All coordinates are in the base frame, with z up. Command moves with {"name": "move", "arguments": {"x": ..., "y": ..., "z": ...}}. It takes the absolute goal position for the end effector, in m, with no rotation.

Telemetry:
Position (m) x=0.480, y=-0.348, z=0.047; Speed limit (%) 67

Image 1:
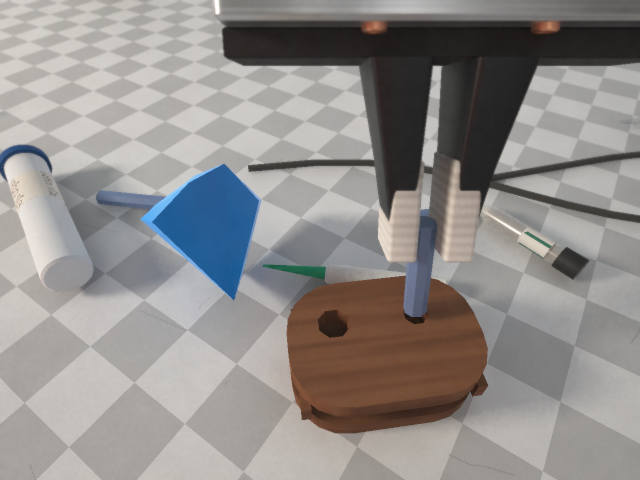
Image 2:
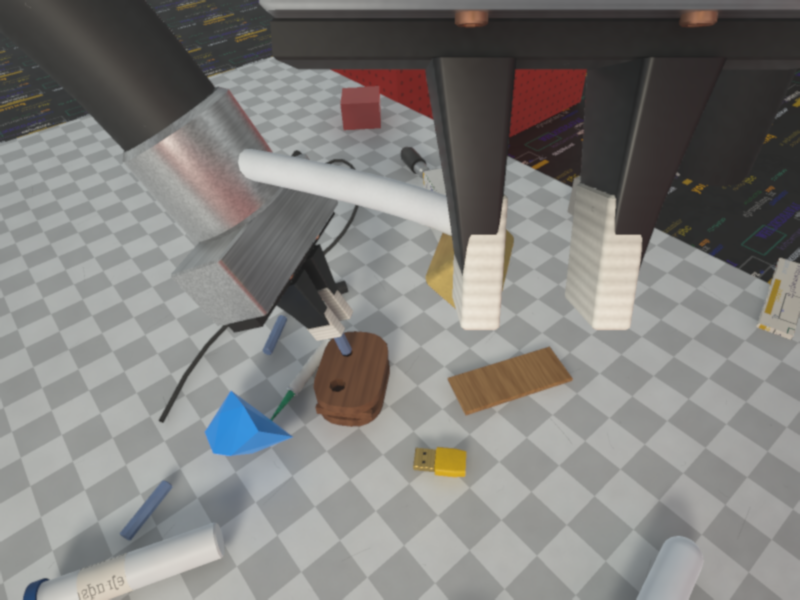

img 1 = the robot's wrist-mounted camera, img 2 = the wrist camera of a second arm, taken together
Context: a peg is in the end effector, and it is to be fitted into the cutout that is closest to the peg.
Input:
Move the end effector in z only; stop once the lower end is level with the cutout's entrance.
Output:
{"name": "move", "arguments": {"x": 0.480, "y": -0.348, "z": 0.045}}
